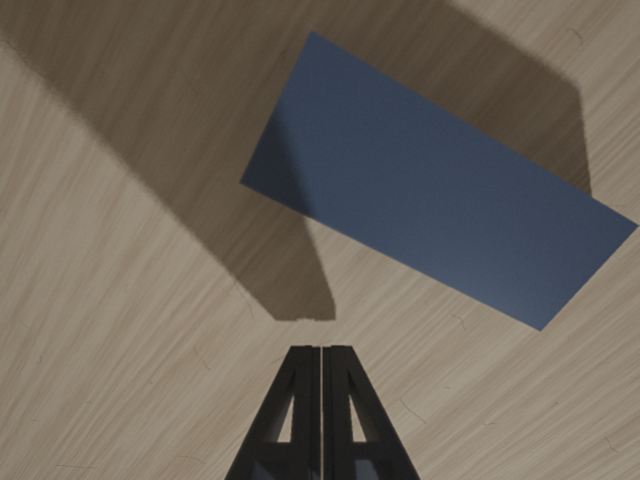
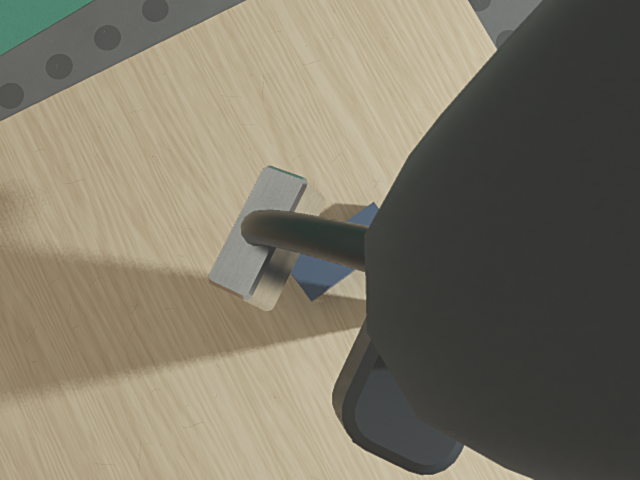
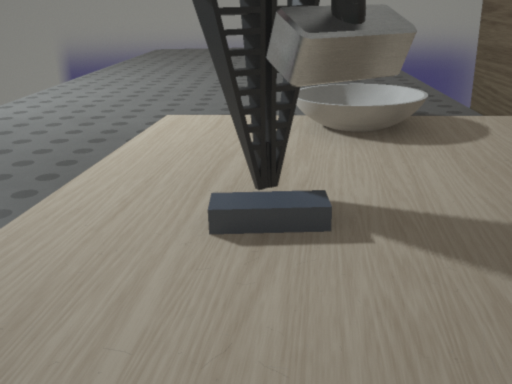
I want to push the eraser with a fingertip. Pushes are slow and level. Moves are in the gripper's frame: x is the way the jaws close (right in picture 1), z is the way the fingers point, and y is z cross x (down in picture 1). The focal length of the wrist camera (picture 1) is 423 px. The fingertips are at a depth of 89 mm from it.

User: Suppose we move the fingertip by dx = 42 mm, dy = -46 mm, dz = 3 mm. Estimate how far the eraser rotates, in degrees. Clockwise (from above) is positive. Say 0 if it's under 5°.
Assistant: -50

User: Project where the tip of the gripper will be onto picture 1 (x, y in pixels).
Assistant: [575, 131]

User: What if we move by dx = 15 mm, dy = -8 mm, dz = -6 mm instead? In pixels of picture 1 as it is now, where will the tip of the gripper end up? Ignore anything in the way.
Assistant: [401, 342]

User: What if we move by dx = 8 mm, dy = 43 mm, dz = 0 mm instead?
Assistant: [354, 478]

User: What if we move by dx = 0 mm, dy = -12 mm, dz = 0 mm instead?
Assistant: [321, 308]

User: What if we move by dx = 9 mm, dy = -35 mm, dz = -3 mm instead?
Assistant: [376, 203]

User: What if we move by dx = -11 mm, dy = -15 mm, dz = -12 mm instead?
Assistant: [258, 337]
